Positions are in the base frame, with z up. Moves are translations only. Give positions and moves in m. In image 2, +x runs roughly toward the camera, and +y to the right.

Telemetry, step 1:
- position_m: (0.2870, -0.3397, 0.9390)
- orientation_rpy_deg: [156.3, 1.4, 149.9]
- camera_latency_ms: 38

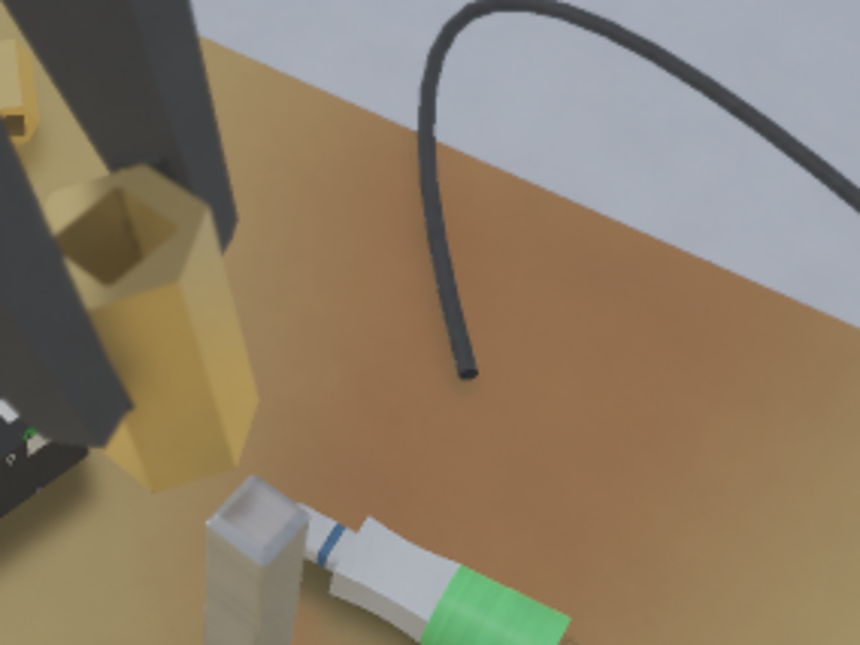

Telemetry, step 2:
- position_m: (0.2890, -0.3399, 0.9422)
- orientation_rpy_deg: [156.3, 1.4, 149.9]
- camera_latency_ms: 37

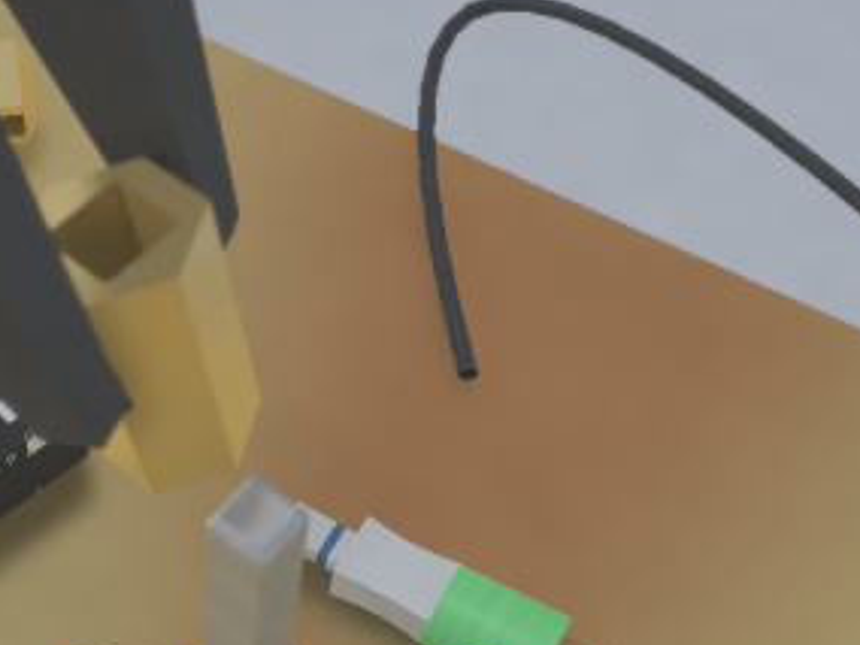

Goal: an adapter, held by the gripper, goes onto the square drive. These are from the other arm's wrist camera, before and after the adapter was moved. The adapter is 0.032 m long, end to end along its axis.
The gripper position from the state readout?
(0.2890, -0.3399, 0.9422)

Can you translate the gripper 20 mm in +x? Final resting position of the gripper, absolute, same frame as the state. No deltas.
(0.3090, -0.3399, 0.9422)

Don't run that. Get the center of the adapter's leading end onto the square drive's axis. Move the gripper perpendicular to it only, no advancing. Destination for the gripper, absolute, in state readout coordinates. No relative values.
(0.2940, -0.3307, 0.9422)

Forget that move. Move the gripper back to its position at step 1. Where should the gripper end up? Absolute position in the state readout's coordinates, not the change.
(0.2870, -0.3397, 0.9390)
